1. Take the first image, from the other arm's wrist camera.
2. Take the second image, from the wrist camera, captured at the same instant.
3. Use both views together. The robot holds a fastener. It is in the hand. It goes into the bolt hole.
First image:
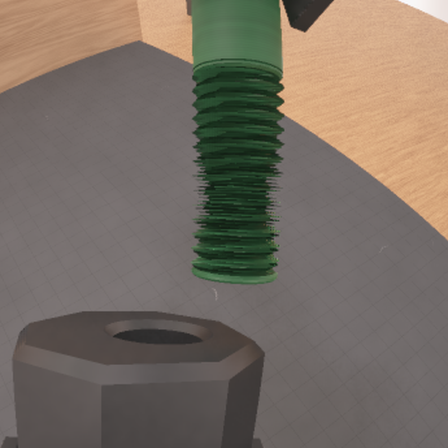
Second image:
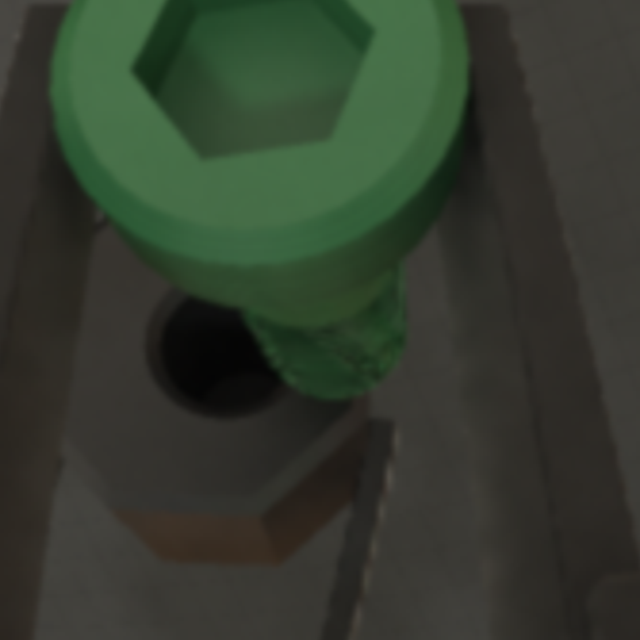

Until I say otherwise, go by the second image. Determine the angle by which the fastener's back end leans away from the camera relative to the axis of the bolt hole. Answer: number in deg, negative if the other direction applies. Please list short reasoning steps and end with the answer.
Tip at (335, 332)
50 mm back along its center line: (303, 225)
If it were straight, that would be at (332, 186)
The difference has a component of 33.2 px closer to the camera
At about 8.85 px/mm, that's 33.2 / 8.85 = 3.8 mm
Its back end leans asin(3.8 / 50) = 4° that way, so its tip points farther from the camera
Final answer: -4
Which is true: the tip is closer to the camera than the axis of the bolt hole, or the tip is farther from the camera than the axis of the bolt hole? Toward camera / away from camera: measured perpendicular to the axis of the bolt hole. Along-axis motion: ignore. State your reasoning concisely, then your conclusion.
The second image: tip at (335, 332), bolt hole at (226, 341)
The first image: tip at (234, 275), bolt hole at (158, 330)
Let g be the gap along the axis, d the offset away from the second image's camera, and s the offset to the right in the second image
s ≈ 15.5 mm
In the second image it looks -2.9 mm out along the axis: 0.31 g + 0.94 d - 0.13 s = -2.9
In the first image it looks 13.1 mm out along the axis: 0.98 g + 0.2 d + 0.09 s = 13.1
Solving: g = 13.0 mm, d = -5.2 mm
Final answer: closer
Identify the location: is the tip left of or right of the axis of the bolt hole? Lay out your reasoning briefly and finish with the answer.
Tip at (335, 332), bolt hole at (226, 341)
Gap along the axis ≈ 13.0 mm
Pushed straight in, it lands at (336, 358)
Its miss has a component of 105.9 px right
Scale that way ≈ 6.82 px/mm
Offset = 105.9 / 6.82 = 15.5 mm
Final answer: right
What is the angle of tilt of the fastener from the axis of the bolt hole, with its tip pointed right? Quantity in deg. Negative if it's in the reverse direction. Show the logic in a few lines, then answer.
Tip at (335, 332)
50 mm back along its center line: (303, 225)
If it were straight, that would be at (332, 186)
The difference has a component of 35.6 px left
At about 9.86 px/mm, that's 35.6 / 9.86 = 3.6 mm
Its back end leans asin(3.6 / 50) = 4° that way, so its tip points right
Final answer: 4
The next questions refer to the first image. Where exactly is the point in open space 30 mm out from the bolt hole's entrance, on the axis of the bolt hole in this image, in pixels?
(164, 193)
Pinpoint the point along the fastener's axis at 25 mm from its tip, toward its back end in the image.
(238, 162)
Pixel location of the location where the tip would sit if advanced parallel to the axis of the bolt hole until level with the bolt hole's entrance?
(229, 332)
